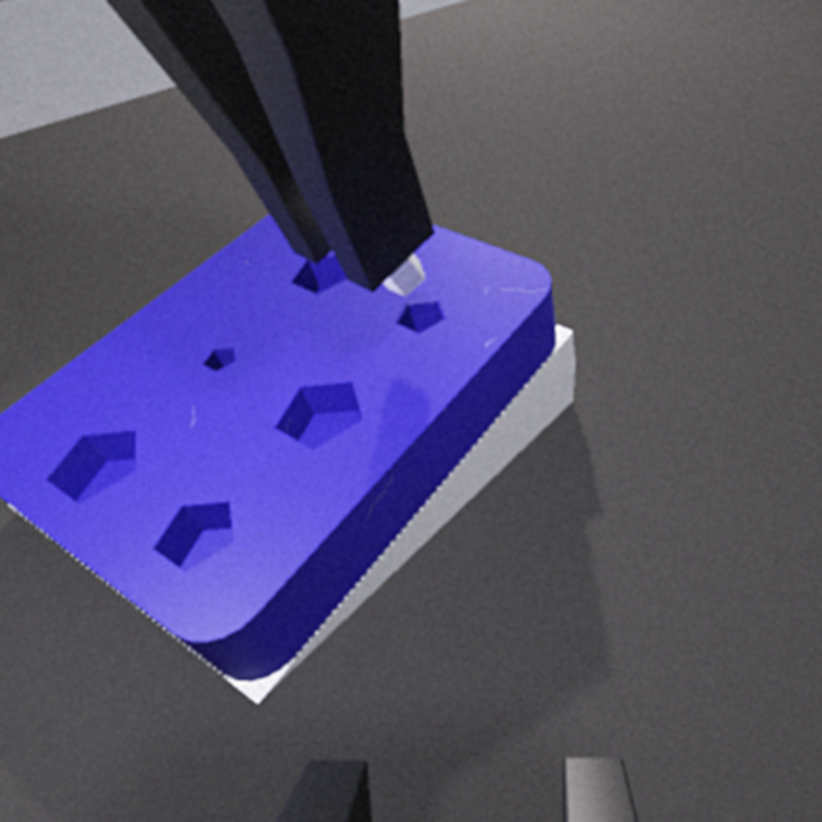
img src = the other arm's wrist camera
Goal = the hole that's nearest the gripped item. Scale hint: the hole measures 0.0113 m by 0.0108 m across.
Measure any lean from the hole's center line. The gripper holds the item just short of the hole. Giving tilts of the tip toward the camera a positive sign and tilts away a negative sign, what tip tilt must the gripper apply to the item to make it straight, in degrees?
+7°
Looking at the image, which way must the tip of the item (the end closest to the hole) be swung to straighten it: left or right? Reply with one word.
left
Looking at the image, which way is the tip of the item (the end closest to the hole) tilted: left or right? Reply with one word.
right
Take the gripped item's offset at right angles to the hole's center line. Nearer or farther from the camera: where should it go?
nearer
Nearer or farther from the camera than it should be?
farther
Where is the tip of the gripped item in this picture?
(407, 278)
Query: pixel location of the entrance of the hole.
(420, 315)
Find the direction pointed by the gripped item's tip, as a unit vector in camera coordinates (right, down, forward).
[0.33, 0.43, 0.84]
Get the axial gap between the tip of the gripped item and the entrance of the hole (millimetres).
9 mm
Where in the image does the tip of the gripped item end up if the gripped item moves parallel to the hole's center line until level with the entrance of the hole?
(416, 308)
